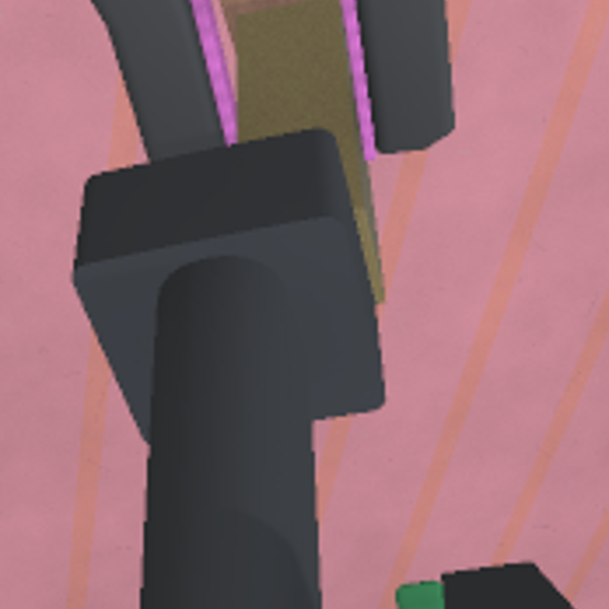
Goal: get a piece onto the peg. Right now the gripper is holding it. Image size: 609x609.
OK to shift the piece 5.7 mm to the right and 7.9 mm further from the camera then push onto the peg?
Yes. It's already straight, so go ahead.
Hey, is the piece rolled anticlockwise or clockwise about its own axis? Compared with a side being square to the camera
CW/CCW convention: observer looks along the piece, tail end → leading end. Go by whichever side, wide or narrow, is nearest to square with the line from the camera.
anticlockwise
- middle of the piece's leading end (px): (235, 244)
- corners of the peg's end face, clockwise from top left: (252, 246), (354, 227), (372, 303), (275, 320)
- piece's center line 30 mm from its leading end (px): (236, 582)
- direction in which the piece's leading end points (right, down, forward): [0.00, -0.83, 0.56]
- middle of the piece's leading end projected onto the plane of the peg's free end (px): (235, 197)
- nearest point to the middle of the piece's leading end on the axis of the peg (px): (316, 323)
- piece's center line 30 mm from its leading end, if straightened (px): (236, 582)
